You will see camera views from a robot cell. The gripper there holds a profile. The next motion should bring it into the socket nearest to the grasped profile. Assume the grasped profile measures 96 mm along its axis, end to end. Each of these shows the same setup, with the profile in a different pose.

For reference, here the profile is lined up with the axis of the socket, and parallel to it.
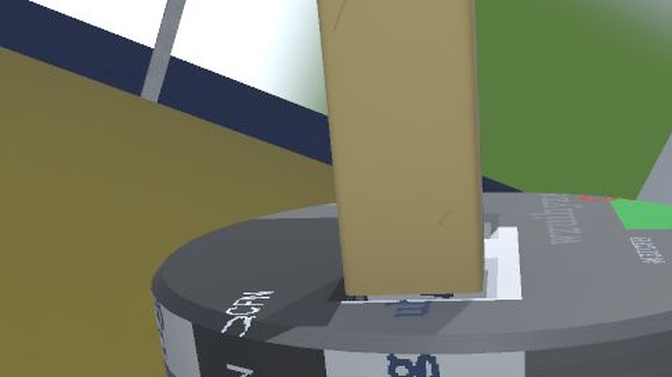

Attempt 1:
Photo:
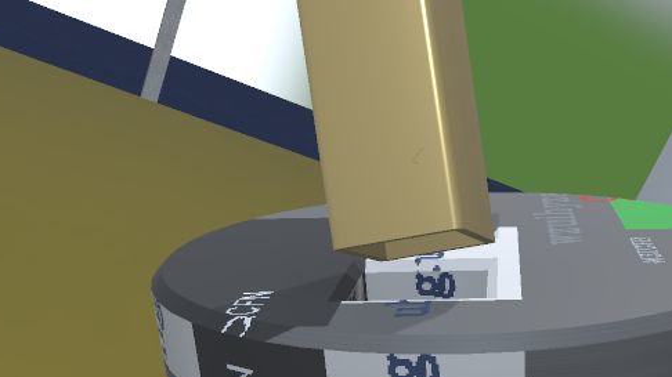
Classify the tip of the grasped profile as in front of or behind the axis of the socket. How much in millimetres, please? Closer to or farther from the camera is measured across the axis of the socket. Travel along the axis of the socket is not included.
0 mm
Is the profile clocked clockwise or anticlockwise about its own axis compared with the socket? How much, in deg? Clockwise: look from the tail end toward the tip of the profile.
12° clockwise
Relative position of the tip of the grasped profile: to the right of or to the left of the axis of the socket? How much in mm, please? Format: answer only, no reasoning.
0 mm

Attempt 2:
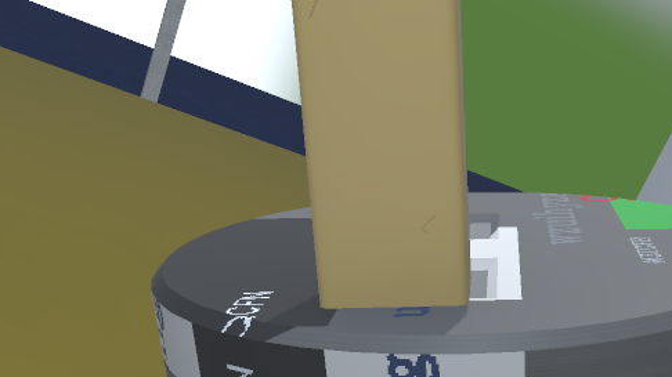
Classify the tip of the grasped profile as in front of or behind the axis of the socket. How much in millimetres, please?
8 mm in front
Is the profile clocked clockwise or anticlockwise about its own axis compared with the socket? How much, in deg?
1° anticlockwise
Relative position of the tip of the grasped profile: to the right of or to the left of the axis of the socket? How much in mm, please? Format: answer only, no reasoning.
2 mm left
